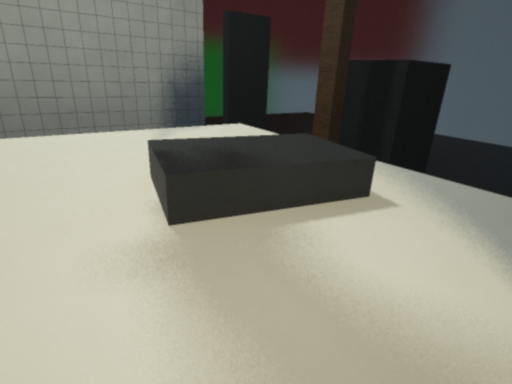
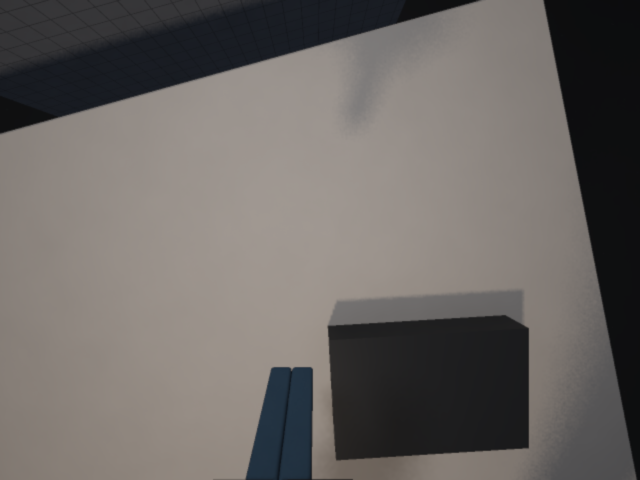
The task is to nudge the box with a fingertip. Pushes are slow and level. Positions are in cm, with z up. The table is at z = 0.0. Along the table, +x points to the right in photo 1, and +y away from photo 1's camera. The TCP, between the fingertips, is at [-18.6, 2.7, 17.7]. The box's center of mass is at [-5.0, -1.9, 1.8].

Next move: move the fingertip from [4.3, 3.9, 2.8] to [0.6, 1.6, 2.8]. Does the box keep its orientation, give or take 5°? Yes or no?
Yes
